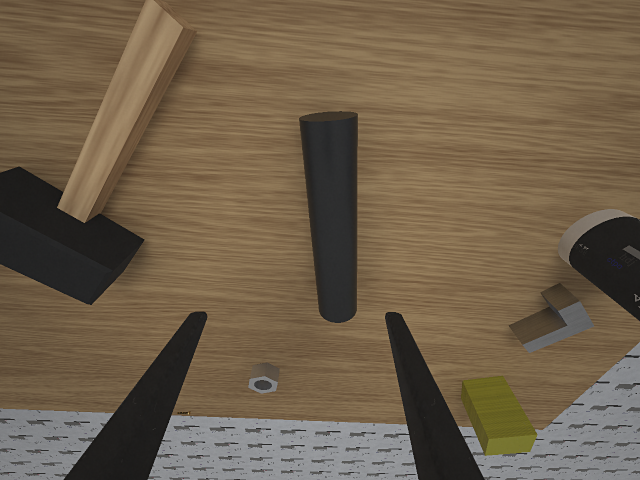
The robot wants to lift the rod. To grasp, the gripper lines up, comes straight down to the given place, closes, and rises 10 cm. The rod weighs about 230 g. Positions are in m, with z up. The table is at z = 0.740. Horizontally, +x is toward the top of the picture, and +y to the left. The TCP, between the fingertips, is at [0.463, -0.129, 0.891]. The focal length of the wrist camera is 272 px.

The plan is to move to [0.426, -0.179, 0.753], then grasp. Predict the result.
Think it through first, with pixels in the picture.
Open fingertips: [325, 226] and [405, 226]
Their height above the table: 0.013 m
Way in: a finger hits the rod at [325, 240].
Answer: A finger hits the rod on the way in.

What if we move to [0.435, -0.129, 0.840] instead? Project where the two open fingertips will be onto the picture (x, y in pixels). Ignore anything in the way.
[245, 282] and [363, 282]

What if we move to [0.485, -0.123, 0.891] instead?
[179, 273] and [378, 274]

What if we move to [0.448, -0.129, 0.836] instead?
[244, 261] and [364, 262]

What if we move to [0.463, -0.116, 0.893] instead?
[173, 317] and [353, 318]
